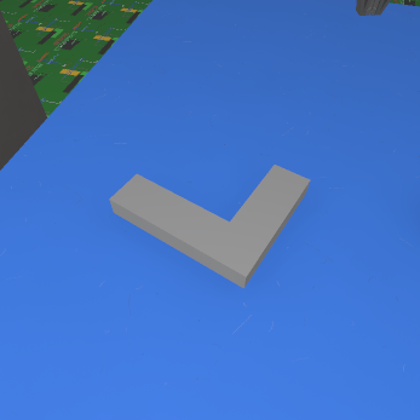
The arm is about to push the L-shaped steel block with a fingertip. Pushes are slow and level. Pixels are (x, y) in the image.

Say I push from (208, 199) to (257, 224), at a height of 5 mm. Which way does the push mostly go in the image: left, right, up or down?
right

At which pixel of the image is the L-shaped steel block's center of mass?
(218, 219)

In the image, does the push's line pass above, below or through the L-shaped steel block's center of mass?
Above it

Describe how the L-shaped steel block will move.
It slides, and turns clockwise by about 10° (seen from above).
